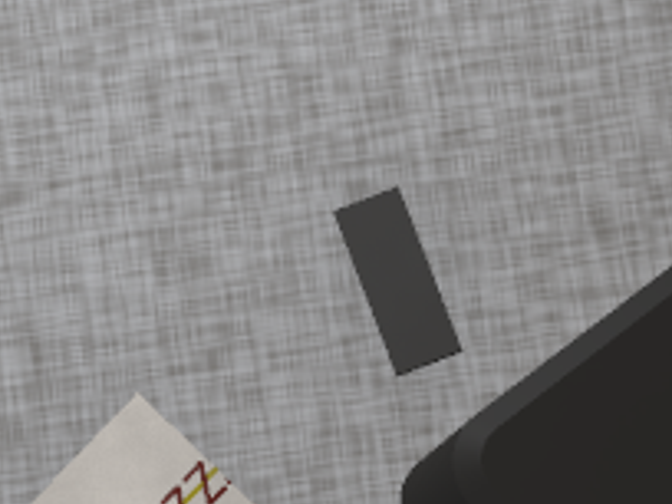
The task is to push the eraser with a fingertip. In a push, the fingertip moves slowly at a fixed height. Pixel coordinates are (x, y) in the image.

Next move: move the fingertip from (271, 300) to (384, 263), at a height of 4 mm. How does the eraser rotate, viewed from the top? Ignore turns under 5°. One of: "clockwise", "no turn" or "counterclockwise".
clockwise
